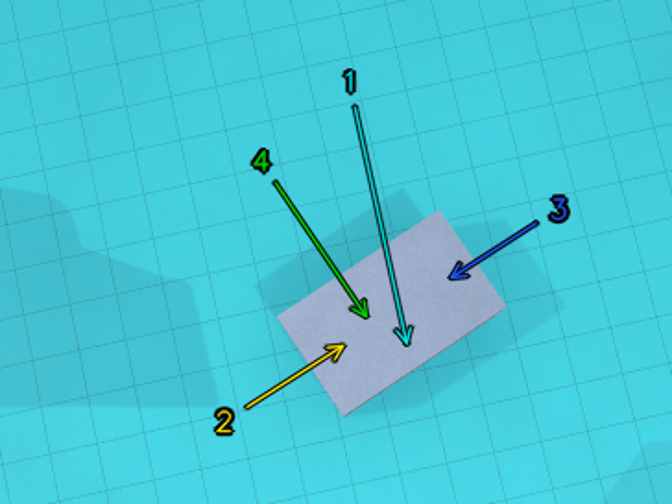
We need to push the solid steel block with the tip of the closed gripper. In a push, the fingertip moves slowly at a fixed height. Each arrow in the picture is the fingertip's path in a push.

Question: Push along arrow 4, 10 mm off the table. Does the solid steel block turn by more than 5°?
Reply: Yes
